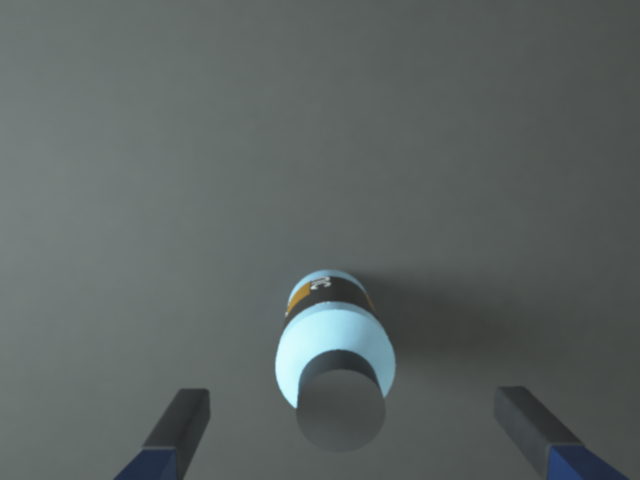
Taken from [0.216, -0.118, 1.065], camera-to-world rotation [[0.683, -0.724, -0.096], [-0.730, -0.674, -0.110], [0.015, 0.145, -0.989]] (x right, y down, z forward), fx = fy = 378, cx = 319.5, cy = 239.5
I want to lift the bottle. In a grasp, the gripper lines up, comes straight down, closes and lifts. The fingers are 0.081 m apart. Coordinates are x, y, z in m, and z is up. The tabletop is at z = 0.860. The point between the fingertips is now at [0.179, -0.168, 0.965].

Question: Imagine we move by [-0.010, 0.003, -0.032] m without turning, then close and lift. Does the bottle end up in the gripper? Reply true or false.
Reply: true

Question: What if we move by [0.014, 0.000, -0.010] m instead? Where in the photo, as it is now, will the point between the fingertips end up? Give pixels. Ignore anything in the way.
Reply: [380, 354]

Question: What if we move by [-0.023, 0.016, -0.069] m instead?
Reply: [279, 331]

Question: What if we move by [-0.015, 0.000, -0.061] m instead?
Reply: [316, 347]

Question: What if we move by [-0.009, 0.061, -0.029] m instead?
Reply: [199, 262]

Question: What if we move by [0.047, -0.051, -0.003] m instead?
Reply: [586, 398]

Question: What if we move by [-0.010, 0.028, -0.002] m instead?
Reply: [256, 362]

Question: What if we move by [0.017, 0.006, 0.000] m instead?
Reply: [377, 347]

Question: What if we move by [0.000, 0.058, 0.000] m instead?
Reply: [198, 268]
